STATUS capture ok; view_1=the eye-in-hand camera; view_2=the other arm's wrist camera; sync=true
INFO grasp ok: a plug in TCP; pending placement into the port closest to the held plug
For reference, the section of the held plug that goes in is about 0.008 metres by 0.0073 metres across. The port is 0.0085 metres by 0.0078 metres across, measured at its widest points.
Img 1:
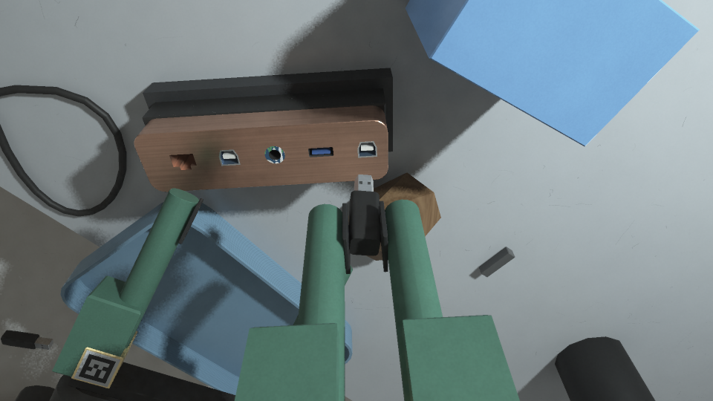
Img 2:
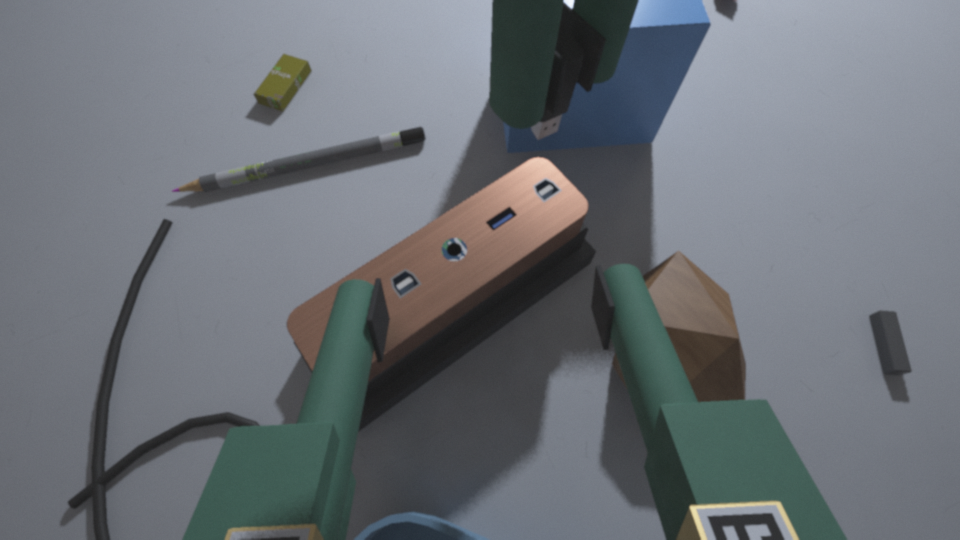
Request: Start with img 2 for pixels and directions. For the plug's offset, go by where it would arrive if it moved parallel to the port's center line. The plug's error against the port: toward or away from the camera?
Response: Away
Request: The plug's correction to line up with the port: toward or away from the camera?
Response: Toward
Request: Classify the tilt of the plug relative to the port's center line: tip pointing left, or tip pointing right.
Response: Left
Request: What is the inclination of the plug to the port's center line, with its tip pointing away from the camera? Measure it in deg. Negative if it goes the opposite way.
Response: 5
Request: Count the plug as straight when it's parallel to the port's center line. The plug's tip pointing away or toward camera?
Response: away
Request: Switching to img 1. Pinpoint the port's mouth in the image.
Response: (367, 149)
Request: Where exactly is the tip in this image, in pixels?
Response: (363, 180)
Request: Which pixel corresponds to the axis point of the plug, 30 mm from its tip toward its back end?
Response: (364, 230)
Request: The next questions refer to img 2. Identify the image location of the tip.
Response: (542, 128)
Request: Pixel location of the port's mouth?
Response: (546, 189)
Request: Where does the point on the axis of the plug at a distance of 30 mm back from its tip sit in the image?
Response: (556, 70)
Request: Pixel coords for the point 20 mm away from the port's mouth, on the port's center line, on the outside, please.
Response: (552, 160)
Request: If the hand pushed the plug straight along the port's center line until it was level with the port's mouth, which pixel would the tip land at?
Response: (532, 183)
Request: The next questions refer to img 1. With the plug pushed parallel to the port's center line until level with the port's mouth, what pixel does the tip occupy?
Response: (361, 140)
